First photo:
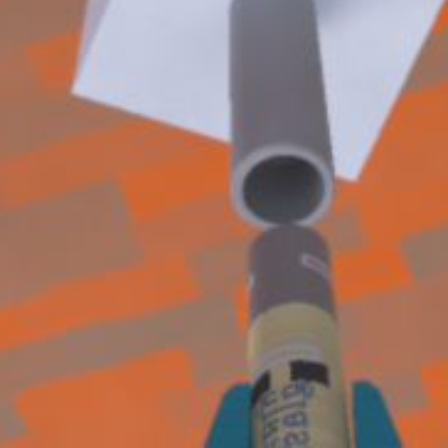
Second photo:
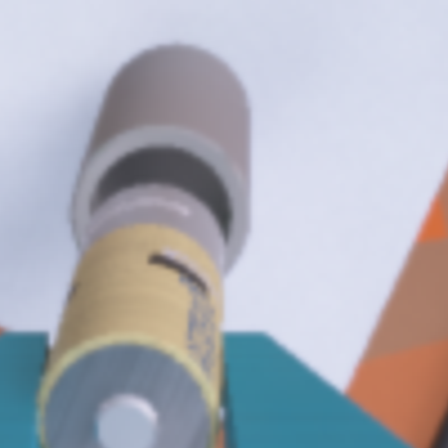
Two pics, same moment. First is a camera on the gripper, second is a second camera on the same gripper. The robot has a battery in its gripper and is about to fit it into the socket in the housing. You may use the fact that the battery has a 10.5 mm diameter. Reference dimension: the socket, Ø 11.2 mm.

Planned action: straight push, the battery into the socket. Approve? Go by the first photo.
Yes. It's lined up and straight, so slide it straight in.
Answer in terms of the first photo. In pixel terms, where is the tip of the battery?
(288, 256)
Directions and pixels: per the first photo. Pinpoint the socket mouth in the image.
(283, 190)
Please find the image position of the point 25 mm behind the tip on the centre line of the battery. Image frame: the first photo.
(298, 413)
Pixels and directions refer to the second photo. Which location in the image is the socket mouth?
(160, 215)
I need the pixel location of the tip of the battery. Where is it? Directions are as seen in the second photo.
(153, 253)
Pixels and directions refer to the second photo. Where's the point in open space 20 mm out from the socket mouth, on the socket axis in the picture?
(151, 273)
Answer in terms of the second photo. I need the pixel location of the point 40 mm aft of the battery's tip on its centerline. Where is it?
(129, 404)
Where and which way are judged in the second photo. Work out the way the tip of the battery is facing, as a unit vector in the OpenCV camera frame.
[0.04, -0.22, 0.97]
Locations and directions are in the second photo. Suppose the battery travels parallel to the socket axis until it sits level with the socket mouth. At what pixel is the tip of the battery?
(159, 217)
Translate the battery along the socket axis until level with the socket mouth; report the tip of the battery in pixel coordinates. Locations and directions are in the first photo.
(284, 189)
